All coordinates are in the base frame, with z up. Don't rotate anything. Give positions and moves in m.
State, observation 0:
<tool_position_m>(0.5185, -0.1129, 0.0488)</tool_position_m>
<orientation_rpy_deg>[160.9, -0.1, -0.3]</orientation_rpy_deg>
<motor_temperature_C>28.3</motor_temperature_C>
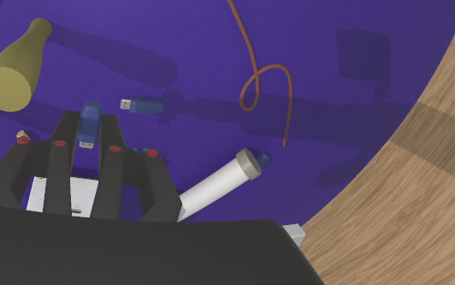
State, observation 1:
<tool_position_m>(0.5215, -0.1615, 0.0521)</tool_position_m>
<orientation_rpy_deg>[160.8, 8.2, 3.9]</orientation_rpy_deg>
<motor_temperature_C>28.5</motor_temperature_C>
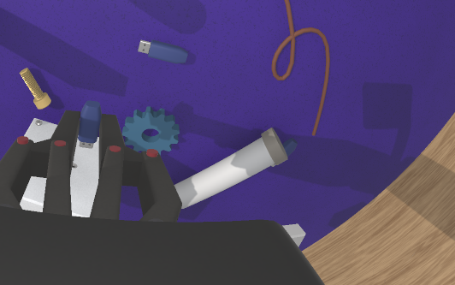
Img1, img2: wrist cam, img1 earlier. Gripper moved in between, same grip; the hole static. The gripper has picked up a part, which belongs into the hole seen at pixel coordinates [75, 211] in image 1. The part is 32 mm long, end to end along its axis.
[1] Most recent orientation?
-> [160.8, 8.2, 3.9]
